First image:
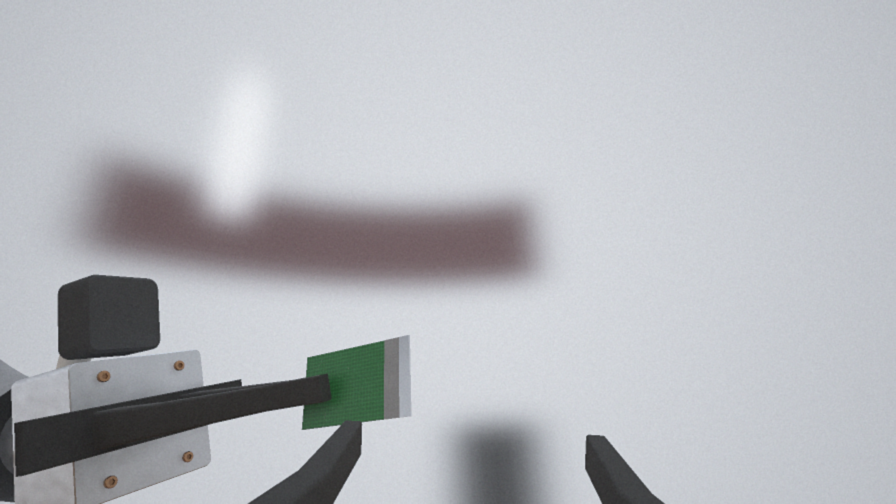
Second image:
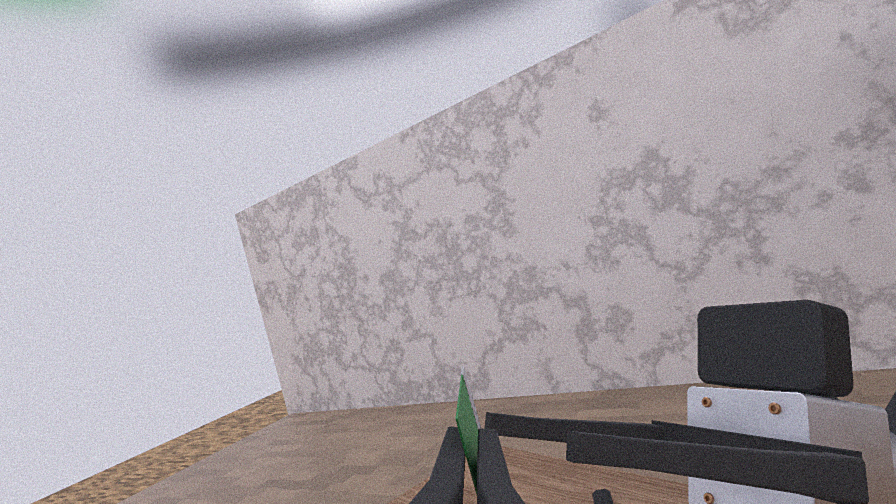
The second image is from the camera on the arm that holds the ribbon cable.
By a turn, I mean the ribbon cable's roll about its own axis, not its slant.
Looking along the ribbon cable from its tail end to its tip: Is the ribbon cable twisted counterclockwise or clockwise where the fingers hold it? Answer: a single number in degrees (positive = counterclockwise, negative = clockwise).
17

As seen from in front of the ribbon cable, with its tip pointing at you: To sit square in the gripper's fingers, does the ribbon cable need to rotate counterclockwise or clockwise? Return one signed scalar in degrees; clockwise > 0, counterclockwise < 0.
-17
